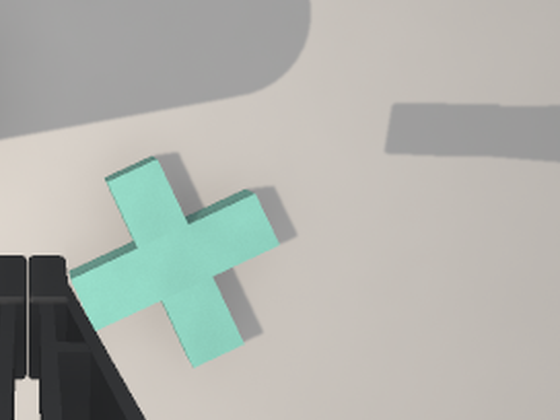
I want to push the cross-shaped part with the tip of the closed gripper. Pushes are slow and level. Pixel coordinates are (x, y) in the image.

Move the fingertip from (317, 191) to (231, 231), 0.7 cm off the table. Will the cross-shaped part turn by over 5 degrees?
No.
